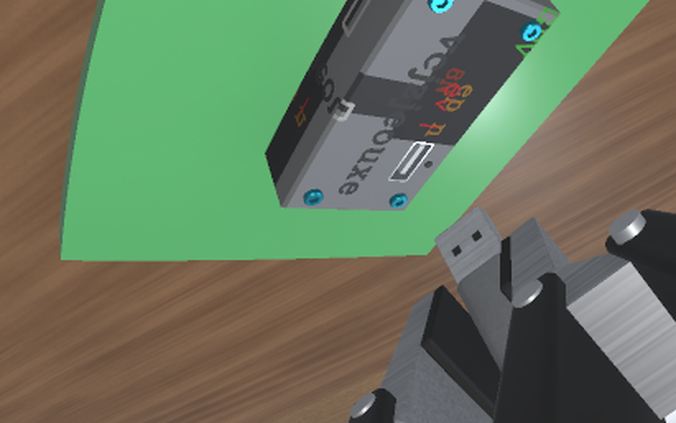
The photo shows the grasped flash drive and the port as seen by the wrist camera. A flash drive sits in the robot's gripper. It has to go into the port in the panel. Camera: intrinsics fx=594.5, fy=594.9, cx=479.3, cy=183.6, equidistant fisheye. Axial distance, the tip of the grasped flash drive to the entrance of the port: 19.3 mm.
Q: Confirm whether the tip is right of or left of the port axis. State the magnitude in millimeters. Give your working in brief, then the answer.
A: Tip at (459, 224), port at (410, 162)
Gap along the axis ≈ 19.3 mm
Pushed straight in, it lands at (425, 157)
Its miss has a component of 15.4 px right
Scale that way ≈ 4.4 px/mm
Offset = 15.4 / 4.4 = 3.5 mm
Final answer: 3.5 mm right
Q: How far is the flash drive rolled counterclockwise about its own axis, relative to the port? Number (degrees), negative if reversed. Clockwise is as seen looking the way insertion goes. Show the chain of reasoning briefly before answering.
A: Across its tip, its midline runs from (438, 241) to (481, 208)
Matched to the port, that would run from (445, 242) to (474, 206)
So it's rolled about 24° clockwise
Final answer: -24
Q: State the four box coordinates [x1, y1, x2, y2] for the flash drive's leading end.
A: [432, 205, 486, 243]
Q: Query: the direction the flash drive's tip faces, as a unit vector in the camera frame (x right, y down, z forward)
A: [-0.45, -0.74, 0.51]
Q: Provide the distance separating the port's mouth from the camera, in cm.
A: 13.5 cm
